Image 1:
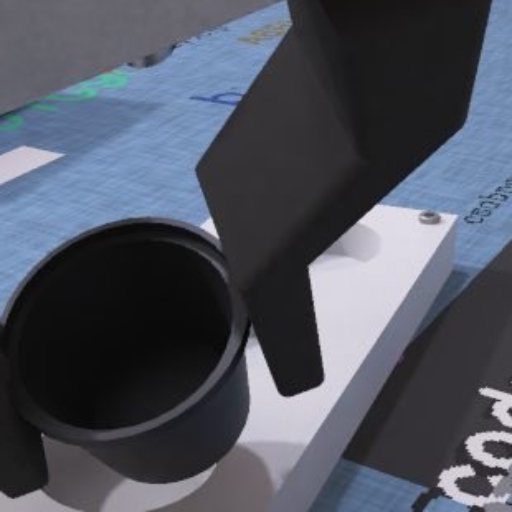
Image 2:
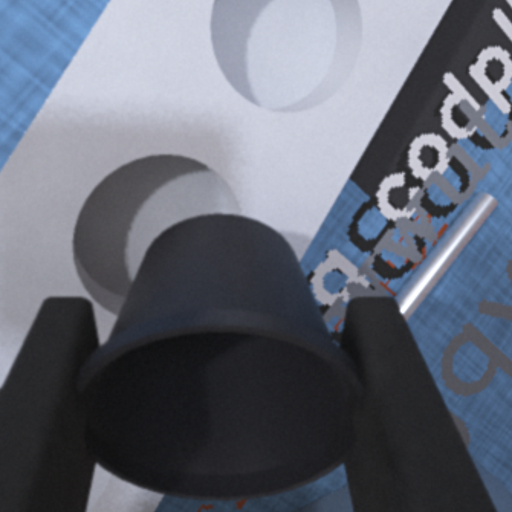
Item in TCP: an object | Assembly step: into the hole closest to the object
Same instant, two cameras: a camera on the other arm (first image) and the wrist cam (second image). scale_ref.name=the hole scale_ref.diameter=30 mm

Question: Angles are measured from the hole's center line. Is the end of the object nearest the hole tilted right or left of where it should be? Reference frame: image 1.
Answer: right
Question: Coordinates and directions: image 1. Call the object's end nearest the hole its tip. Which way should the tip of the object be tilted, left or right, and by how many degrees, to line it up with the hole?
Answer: Left, 15 degrees
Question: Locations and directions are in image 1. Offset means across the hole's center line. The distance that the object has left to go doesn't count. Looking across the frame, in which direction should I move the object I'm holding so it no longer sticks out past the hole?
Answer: To the left.
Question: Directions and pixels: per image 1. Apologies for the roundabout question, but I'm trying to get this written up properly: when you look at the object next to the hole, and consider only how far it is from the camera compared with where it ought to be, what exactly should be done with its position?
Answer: Move it farther from the camera
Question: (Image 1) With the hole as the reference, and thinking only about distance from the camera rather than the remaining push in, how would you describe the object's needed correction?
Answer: Further from the camera
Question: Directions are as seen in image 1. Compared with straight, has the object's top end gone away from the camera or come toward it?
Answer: Toward
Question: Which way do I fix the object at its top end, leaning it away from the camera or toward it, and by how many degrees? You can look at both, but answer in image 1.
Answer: Away from the camera, 25°
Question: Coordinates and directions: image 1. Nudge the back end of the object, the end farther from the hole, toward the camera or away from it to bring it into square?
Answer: Away from it
